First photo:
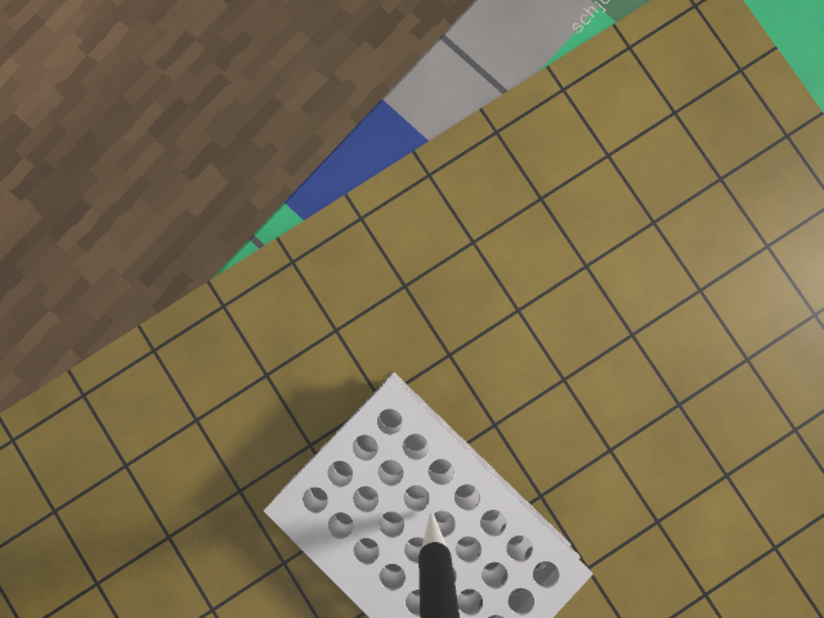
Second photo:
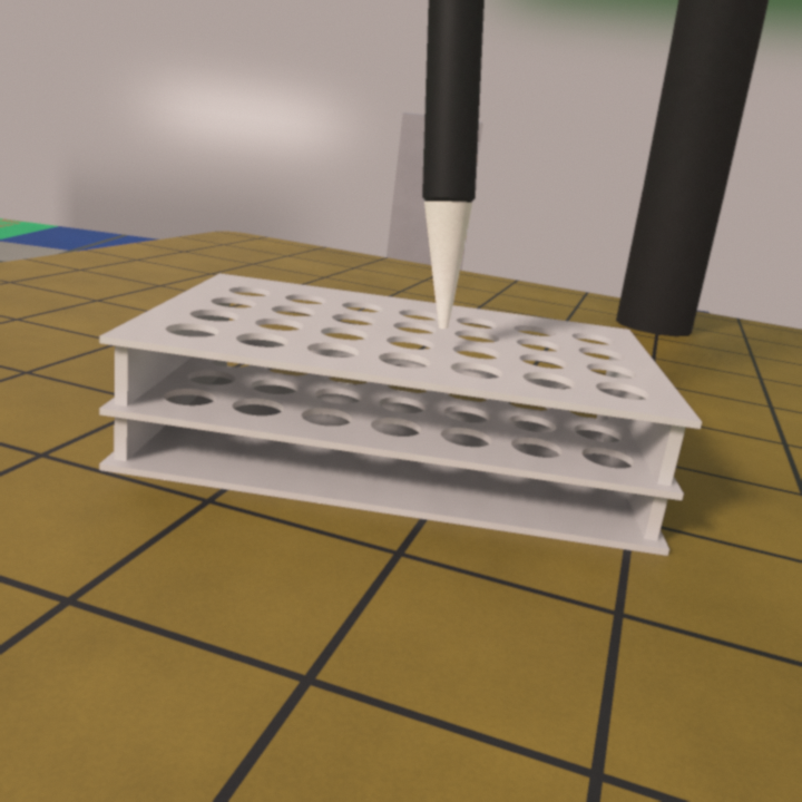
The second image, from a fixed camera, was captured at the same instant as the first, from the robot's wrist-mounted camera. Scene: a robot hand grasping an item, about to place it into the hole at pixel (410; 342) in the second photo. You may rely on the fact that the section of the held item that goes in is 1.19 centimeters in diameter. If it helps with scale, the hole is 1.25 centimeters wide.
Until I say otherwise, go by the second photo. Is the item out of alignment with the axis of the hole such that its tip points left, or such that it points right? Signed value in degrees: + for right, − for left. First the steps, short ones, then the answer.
Tip at x=443, y=327
50 mm back along its center line: x=451, y=121
If it were straight, that would be at x=472, y=121
The difference has a component of 20.6 px left
At about 4.21 px/mm, that's 20.6 / 4.21 = 4.9 mm
Its rear end leans asin(4.9 / 50) = 6° that way, so its tip points right
So: 6
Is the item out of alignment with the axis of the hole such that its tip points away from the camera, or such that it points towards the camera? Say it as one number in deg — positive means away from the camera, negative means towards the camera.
-6
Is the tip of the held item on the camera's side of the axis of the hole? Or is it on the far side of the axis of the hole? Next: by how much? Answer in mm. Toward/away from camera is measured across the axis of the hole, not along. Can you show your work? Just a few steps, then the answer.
The second photo: tip at x=443, y=327, hole at x=410, y=342
The first photo: tip at x=431, y=515, hole at x=442, y=524
Let g be the gap along the axis, d the offset away from the second photo's camera, and s the offset to the right in the second photo
s ≈ 7.9 mm
In the second photo it looks 4.8 mm out along the axis: 0.97 g + 0.25 d = 4.8
In the first photo it looks -4.5 mm across the axis (right is positive): -0.77 d - 0.63 s = -4.5
Solving: g = 5.1 mm, d = -0.6 mm
So: Camera's side, 0.6 mm
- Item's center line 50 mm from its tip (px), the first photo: x=437, y=588
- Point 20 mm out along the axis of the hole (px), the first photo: x=445, y=542
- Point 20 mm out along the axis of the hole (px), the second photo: x=420, y=265
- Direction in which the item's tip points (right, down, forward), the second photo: [-0.03, 0.97, 0.22]
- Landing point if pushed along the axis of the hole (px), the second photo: x=440, y=347
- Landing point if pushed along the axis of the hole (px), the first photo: x=431, y=511
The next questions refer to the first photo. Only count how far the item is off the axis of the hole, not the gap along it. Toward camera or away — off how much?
6.4 mm toward the camera.
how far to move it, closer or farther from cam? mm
farther, 6.4 mm
